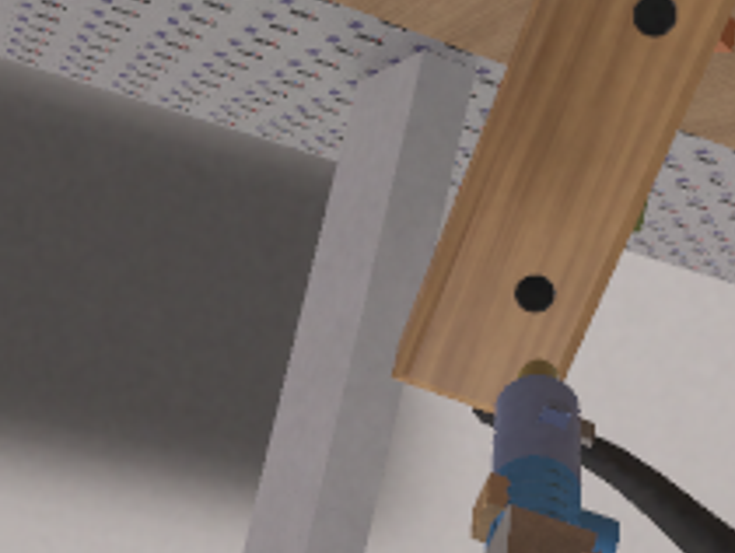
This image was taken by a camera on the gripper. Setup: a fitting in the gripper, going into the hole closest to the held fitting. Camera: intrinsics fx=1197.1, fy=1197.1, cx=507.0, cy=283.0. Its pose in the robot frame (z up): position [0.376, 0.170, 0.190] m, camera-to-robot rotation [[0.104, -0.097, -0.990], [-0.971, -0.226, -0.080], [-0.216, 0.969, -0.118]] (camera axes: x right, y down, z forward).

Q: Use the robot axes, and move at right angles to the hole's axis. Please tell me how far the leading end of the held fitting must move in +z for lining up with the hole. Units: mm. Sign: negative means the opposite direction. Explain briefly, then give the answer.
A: Move right ≈ -0.1 mm, along [0.13, -0.96, -0.25]
Move away from the camera ≈ -2.4 mm, along [-0.44, -0.28, 0.85]
z: -0.1 × -0.25 + -2.4 × 0.85 = -2.0 mm
=> -2.0
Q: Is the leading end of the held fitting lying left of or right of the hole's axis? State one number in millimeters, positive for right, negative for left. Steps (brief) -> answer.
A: Tip at (539,372), hole at (535,293)
Gap along the axis ≈ 21.7 mm
Pushed straight in, it lands at (536,308)
Its miss has a component of 0.7 px right
Scale that way ≈ 6.84 px/mm
Offset = 0.7 / 6.84 = 0.1 mm
=> +0.1
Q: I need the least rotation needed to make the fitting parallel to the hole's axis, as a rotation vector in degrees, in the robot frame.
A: [0, 8, 0]
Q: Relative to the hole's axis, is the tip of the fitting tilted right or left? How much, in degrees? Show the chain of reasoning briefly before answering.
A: Tip at (539,372)
30 mm back along its center line: (534,521)
If it were straight, that would be at (544,492)
The difference has a component of 11.0 px left
At about 9.34 px/mm, that's 11.0 / 9.34 = 1.2 mm
Its back end leans asin(1.2 / 30) = 2° that way, so its tip points right
=> 2° right
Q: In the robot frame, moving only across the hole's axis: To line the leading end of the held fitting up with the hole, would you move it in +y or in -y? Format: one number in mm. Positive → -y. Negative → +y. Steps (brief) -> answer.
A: Move right ≈ -0.1 mm, along [0.13, -0.96, -0.25]
Move away from the camera ≈ -2.4 mm, along [-0.44, -0.28, 0.85]
y: -0.1 × -0.96 + -2.4 × -0.28 = 0.8 mm
=> -0.8
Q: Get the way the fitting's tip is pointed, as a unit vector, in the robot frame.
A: [-0.82, 0.00, -0.57]
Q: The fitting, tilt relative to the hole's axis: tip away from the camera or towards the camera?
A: Towards
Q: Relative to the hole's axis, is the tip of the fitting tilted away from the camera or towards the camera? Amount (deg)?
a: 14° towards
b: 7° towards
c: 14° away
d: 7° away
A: b
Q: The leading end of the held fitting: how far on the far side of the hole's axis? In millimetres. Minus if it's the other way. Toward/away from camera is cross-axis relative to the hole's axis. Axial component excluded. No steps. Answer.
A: +2.4
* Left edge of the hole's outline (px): (516,294)
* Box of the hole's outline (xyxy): [516, 276, 553, 311]
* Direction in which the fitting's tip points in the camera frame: [0.04, -0.47, 0.88]
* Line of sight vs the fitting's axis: 32°
